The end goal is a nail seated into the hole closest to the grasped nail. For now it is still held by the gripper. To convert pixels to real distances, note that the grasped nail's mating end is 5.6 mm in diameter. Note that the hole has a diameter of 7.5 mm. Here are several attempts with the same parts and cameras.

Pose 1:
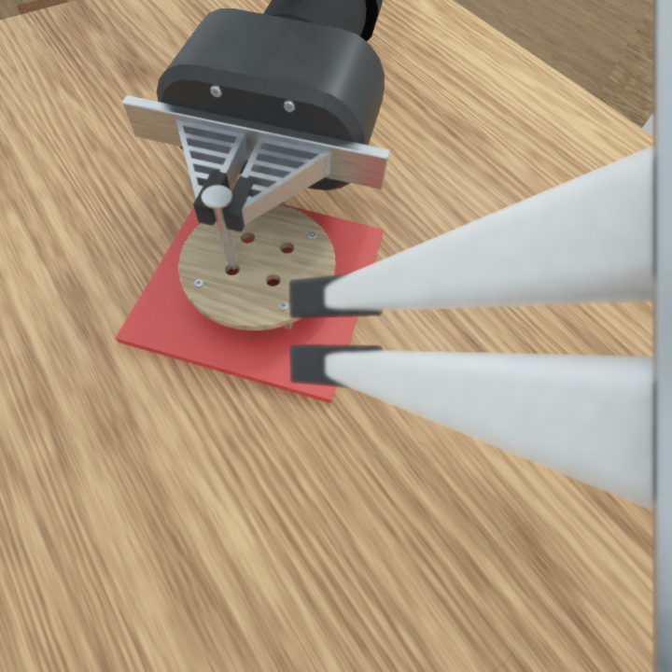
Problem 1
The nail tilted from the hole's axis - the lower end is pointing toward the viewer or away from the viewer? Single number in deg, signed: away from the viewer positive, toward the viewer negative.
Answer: 0
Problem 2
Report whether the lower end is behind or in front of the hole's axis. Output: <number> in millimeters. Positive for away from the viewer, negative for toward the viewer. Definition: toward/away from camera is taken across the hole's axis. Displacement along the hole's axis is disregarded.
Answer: -0.4
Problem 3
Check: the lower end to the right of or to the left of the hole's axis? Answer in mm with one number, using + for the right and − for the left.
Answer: 0.8
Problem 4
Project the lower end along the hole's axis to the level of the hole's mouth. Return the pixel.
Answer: [234, 269]
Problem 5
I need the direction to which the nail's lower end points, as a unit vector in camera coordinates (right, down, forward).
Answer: [-0.05, 0.48, 0.87]

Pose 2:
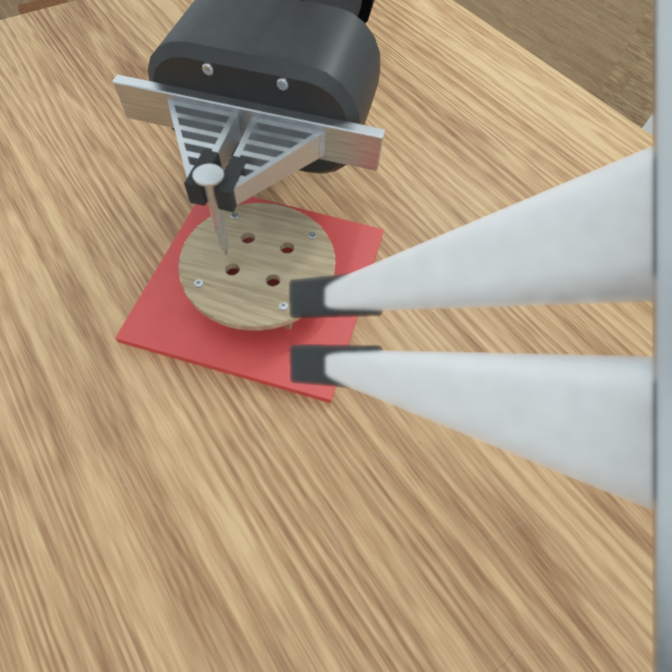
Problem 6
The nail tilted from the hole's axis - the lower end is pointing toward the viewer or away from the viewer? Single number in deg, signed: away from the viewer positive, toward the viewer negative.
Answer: -1
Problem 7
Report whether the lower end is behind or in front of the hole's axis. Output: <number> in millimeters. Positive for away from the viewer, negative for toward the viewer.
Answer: 3.9
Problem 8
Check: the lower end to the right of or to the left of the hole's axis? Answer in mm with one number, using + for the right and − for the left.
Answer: -1.1
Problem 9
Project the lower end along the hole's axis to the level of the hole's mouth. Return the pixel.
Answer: [228, 263]
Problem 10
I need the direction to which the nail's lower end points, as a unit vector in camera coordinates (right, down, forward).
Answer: [-0.05, 0.51, 0.86]

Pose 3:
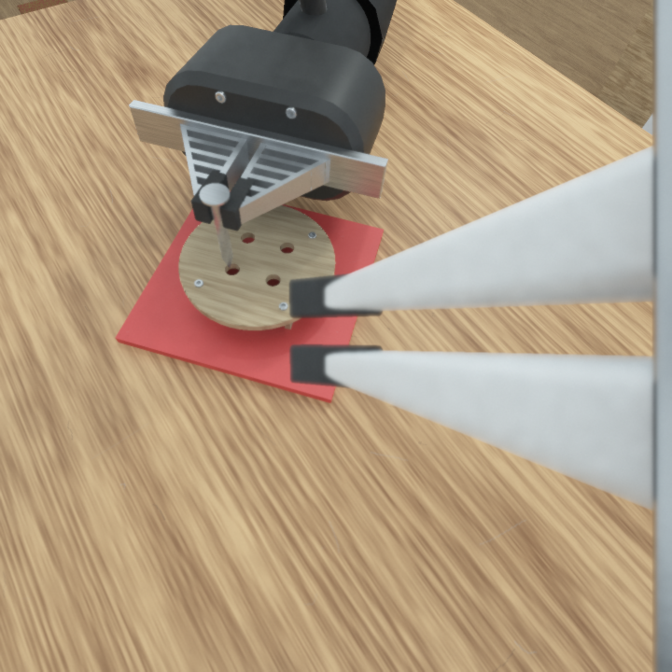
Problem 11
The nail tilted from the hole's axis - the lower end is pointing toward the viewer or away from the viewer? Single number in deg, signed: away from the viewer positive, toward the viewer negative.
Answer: 1
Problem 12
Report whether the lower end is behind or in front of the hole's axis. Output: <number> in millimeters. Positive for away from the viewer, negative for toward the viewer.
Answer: 1.7
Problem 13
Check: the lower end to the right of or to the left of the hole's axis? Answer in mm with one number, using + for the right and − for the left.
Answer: -1.0
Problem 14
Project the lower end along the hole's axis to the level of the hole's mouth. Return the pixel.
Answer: [229, 267]
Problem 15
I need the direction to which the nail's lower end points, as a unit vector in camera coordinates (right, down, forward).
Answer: [-0.08, 0.48, 0.87]

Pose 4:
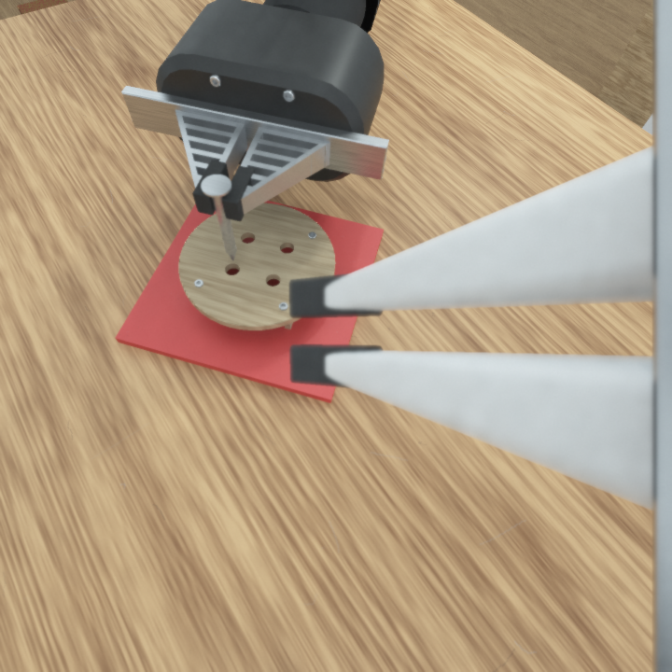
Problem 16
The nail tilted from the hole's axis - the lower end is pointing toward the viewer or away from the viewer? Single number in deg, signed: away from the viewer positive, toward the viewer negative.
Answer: 0
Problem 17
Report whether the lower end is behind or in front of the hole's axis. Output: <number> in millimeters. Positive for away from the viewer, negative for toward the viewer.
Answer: 3.5
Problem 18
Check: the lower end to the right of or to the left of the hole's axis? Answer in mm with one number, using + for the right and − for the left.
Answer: 1.6
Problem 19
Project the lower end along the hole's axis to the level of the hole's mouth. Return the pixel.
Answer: [234, 263]
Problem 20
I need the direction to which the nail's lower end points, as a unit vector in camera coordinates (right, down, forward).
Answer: [-0.05, 0.48, 0.87]

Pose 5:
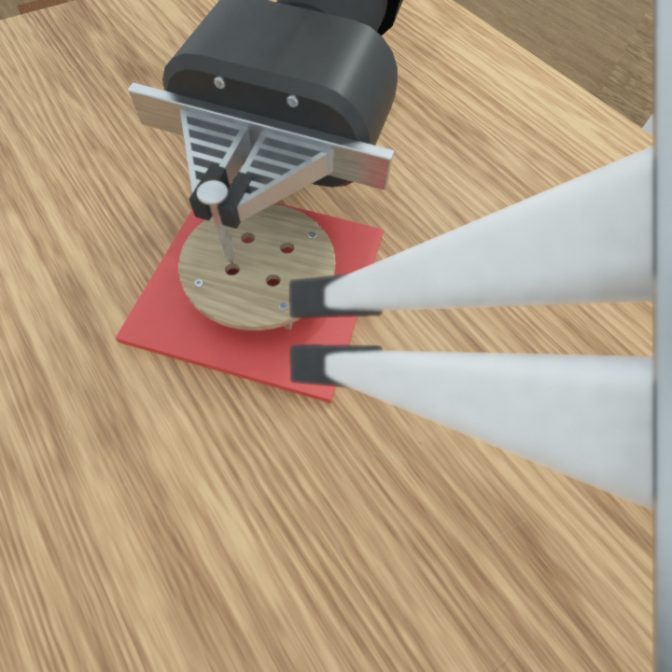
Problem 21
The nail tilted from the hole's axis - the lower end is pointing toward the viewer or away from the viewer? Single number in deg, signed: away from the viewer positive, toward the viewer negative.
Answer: 2
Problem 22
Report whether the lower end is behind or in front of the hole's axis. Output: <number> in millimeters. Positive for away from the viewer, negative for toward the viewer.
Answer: 1.1
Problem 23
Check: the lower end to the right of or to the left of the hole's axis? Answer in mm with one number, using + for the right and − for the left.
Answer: 0.7
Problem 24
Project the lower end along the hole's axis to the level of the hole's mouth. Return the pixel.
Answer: [233, 267]
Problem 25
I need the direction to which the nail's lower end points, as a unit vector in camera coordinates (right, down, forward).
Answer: [-0.03, 0.45, 0.89]

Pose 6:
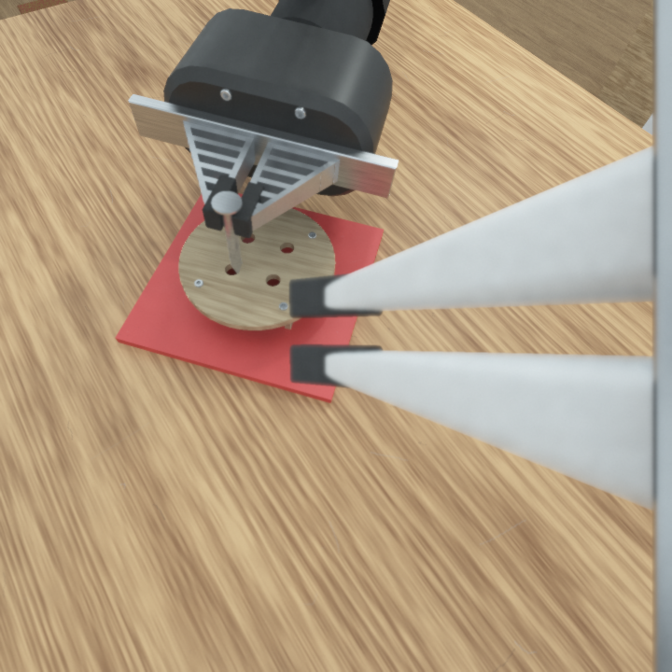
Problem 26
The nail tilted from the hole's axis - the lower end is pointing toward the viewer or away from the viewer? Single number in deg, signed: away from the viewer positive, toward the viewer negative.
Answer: 1
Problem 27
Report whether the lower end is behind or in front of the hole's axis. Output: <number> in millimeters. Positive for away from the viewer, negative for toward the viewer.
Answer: -3.3
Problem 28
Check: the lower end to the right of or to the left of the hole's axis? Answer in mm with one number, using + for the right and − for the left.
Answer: 2.3
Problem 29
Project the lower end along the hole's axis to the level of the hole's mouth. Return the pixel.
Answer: [237, 273]
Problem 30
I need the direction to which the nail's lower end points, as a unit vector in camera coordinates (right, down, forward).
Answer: [-0.09, 0.47, 0.88]

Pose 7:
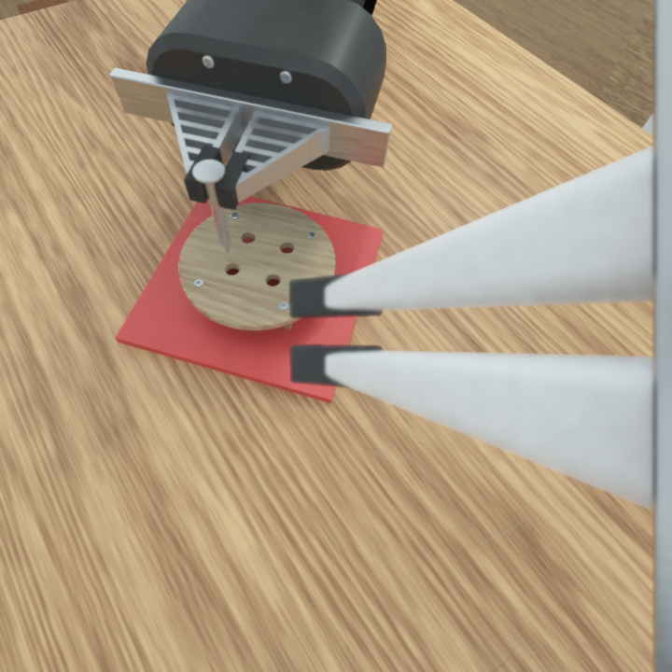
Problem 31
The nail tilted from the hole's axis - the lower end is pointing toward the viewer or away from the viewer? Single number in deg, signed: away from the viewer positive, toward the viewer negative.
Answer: 0
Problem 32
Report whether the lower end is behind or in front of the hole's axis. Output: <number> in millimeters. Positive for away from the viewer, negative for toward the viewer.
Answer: 0.0
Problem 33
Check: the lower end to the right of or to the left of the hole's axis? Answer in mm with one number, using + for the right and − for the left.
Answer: 0.0
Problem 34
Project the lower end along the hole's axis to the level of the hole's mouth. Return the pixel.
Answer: [232, 269]
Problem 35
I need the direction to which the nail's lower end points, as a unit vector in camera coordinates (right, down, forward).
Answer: [-0.05, 0.48, 0.87]

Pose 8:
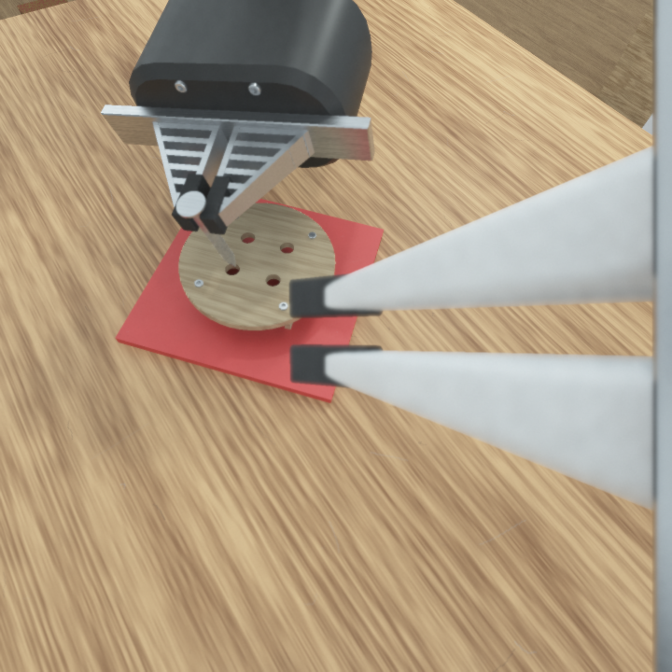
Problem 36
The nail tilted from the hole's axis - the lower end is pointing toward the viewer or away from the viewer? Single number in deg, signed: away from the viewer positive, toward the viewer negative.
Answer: 4
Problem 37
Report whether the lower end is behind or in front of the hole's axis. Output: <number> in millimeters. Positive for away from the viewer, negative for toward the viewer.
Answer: -1.3
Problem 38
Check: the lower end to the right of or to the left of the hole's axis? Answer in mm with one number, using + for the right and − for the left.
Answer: 2.0
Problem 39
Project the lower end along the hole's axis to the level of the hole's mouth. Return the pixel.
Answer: [236, 270]
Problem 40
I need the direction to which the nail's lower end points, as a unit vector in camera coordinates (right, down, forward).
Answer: [0.16, 0.37, 0.92]
